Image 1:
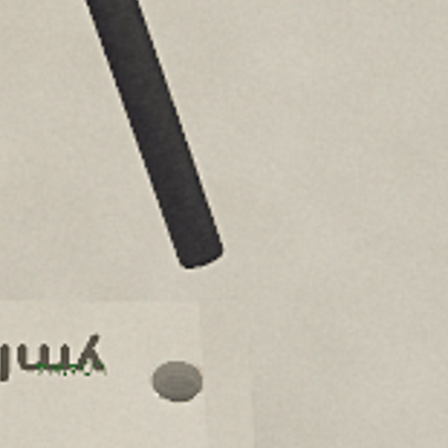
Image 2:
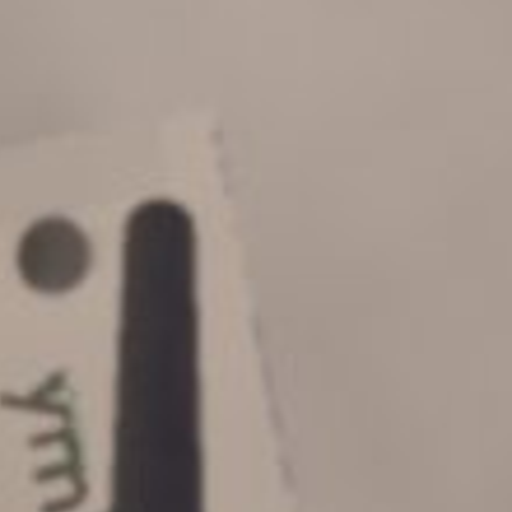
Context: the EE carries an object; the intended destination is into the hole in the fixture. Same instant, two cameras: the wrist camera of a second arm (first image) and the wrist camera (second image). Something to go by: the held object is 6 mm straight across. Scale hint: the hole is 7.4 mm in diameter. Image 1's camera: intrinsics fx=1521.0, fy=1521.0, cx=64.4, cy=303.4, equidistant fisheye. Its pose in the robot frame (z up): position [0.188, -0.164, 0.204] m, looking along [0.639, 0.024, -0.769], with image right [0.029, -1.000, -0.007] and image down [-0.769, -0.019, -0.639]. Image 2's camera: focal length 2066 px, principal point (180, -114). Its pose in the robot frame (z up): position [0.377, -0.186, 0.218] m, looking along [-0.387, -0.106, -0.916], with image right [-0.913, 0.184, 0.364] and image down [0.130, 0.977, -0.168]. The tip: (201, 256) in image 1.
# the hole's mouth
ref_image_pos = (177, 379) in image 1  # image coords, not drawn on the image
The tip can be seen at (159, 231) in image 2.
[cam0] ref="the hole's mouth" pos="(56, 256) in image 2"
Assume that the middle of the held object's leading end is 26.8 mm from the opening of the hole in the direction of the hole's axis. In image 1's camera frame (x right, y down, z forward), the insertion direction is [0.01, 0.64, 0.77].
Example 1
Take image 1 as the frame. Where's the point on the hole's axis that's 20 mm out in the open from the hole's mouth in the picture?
(185, 287)
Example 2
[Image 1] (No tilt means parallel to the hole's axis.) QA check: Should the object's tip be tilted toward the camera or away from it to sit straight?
The tip should be tilted 23° away from the camera.
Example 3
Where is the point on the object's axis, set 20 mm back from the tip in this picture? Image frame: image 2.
(158, 343)
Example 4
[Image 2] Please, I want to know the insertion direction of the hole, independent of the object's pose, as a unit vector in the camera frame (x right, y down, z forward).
[-0.36, 0.17, 0.92]
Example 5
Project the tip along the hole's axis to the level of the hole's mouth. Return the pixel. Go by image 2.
(57, 236)
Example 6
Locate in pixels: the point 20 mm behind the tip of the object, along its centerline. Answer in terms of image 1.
(152, 116)
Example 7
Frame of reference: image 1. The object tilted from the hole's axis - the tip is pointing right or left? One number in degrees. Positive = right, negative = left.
+22
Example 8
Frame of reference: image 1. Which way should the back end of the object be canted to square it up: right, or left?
It should be canted right.
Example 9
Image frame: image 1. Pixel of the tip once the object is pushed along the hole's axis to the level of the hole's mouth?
(189, 382)
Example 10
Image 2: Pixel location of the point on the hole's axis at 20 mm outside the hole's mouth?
(129, 254)
